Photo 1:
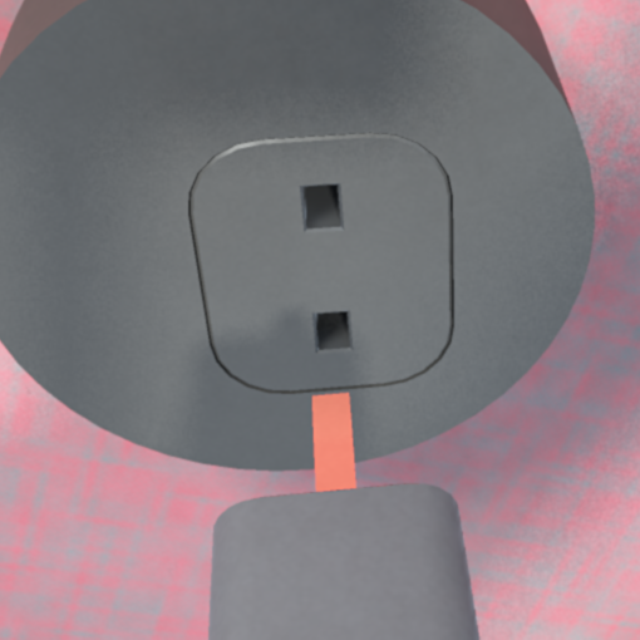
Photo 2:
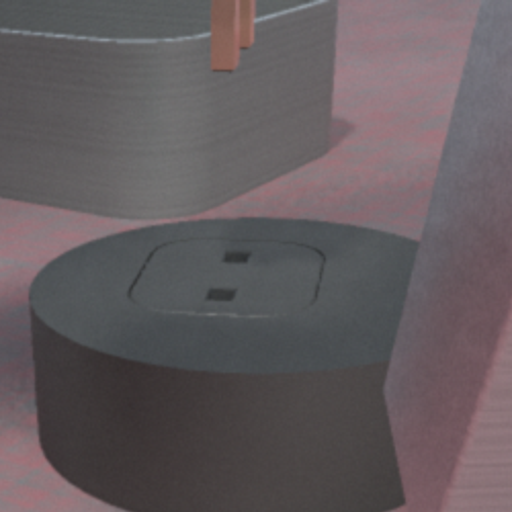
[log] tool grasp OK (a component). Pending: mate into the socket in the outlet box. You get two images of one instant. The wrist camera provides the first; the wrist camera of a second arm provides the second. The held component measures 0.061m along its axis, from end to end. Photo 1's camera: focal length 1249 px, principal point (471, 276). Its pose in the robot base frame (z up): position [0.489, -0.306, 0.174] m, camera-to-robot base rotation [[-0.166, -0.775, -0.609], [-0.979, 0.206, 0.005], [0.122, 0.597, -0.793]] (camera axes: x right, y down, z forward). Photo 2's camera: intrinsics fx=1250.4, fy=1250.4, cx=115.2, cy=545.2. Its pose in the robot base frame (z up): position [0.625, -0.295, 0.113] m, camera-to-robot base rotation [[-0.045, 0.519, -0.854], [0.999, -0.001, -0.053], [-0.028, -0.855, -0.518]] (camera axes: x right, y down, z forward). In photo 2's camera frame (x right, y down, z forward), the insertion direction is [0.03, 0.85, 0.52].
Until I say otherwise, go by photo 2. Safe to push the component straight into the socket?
Yes. It's lined up and straight, so guide it straight in.
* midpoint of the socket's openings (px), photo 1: (327, 272)
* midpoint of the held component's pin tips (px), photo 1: (338, 481)
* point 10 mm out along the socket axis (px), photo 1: (330, 316)
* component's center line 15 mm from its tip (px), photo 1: (344, 583)
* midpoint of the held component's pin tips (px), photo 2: (233, 57)
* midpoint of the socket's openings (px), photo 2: (229, 274)
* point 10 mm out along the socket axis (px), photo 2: (230, 224)
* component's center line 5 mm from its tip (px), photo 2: (234, 27)
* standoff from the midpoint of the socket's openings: 41 mm
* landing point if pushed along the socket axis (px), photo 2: (229, 274)
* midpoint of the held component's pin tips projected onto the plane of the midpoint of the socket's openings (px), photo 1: (327, 273)
